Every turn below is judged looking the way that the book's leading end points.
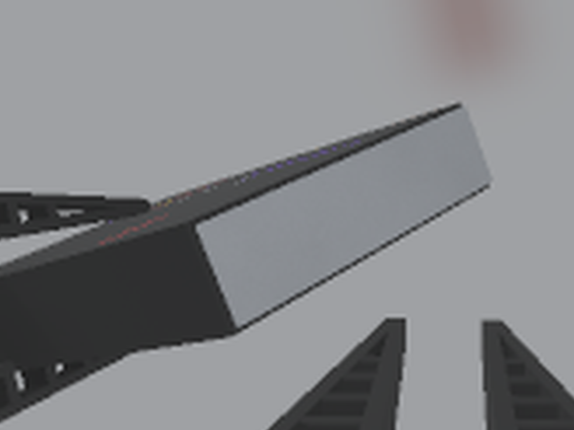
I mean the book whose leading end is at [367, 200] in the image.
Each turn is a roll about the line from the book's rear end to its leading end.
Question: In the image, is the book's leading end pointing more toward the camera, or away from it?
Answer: toward
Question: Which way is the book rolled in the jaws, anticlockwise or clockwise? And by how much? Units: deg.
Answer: 11° clockwise
